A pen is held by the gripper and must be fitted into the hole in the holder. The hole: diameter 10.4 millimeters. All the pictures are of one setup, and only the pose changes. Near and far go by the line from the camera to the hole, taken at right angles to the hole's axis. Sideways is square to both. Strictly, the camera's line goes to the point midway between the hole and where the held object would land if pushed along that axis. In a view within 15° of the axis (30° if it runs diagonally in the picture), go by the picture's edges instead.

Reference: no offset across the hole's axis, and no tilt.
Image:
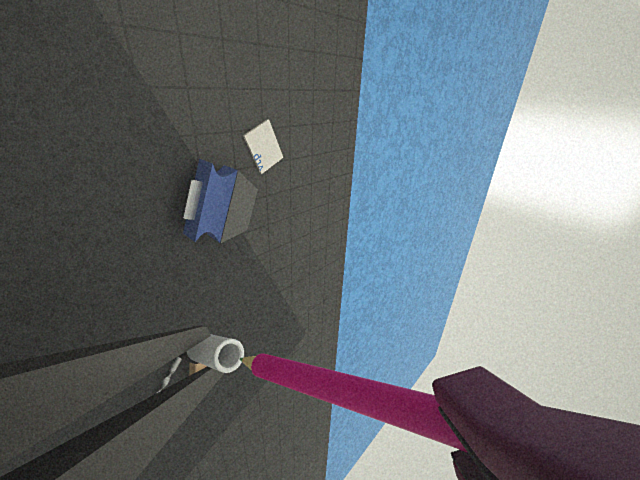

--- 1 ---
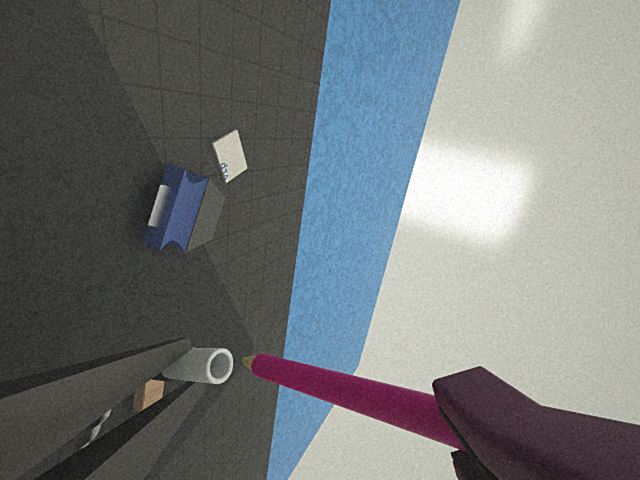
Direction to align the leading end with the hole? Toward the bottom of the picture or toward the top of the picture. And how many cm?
Down, 0.3 cm

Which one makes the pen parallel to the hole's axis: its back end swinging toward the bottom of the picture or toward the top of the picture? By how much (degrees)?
Up, 6.6°

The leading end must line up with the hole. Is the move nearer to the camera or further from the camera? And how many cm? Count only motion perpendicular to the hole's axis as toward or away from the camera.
Nearer, 0.1 cm

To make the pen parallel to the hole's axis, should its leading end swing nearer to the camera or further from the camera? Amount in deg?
Nearer, 13.3°

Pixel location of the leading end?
(240, 358)

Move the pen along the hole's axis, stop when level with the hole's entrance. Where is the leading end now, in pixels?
(224, 358)
